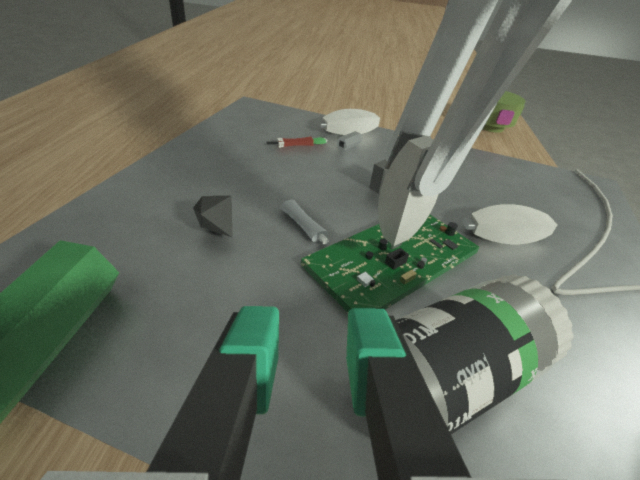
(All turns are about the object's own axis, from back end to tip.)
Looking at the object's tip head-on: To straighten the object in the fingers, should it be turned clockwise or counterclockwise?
counterclockwise
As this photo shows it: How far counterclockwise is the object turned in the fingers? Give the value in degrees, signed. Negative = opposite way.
+11
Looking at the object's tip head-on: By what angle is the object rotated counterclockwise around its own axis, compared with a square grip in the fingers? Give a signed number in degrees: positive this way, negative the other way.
-11
